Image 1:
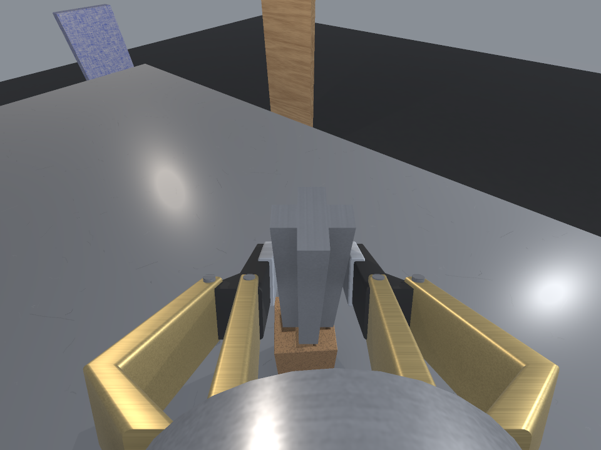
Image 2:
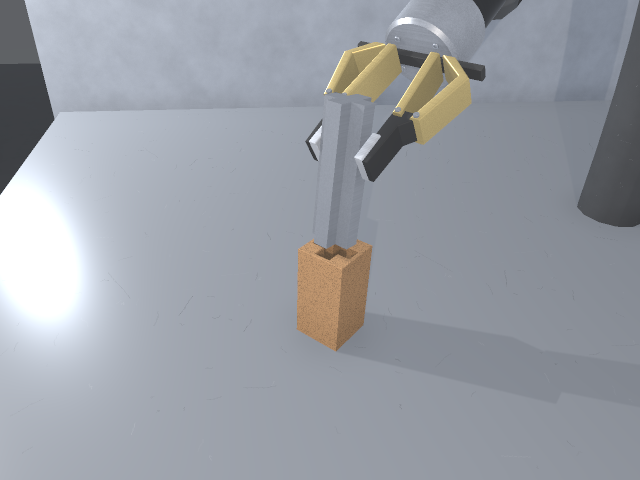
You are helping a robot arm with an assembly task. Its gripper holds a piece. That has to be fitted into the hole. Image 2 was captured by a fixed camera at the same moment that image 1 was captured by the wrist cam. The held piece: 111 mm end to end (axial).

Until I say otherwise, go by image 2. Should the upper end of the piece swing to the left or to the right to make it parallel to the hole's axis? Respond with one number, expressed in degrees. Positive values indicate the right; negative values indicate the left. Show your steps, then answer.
Tip at (334, 238)
50 mm back along its center line: (340, 180)
If it were straight, that would be at (337, 182)
The difference has a component of 2.9 px to the right
At about 1.34 px/mm, that's 2.9 / 1.34 = 2.2 mm
Its upper end leans asin(2.2 / 50) = 3° that way, so its tip points to the left
=> -3
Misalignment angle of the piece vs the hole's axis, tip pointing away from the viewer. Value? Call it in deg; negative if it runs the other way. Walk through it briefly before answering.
If it were straight, the piece would be seen about 57° from end-on
It's seen about 62° from end-on
Its upper end leans 62 - 57 = 5° away from the viewer, so its tip points toward the viewer
=> -5
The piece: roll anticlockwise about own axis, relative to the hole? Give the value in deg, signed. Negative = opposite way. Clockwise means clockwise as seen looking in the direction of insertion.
-3
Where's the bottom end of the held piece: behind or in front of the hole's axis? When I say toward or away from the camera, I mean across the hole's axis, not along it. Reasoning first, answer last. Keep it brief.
Image 2: tip at (334, 238), hole at (335, 247)
Image 1: tip at (307, 318), hole at (303, 321)
Let g be the gap along the axis, d the offset away from image 2's camera, and s the offset to the right in image 2
s ≈ -1.8 mm
In image 2 it looks 6.6 mm out along the axis: 0.83 g + 0.55 d = 6.6
In image 1 it looks 2.1 mm out along the axis: 0.44 g - 0.72 d - 0.54 s = 2.1
Solving: g = 6.4 mm, d = 2.3 mm
=> Behind
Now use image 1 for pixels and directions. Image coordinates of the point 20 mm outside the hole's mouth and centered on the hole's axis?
(303, 307)
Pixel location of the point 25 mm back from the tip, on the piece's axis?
(308, 303)
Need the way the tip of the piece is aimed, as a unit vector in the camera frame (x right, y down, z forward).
[0.00, 0.64, 0.77]
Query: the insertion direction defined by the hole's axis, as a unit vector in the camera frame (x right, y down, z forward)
[0.01, 0.71, 0.71]
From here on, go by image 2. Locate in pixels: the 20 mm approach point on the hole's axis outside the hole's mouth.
(337, 225)
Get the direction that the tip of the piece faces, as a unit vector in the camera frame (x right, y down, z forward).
[-0.09, 0.87, 0.48]
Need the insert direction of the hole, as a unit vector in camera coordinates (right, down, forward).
[-0.04, 0.84, 0.54]
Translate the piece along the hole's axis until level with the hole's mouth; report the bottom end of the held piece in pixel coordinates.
(333, 245)
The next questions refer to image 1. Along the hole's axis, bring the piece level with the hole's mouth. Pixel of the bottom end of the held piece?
(307, 322)
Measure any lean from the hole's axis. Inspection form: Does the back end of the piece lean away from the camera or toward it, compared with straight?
The back end leans 5° toward the camera.
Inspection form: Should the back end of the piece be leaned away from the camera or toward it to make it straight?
The back end should be leaned 5° away from the camera.
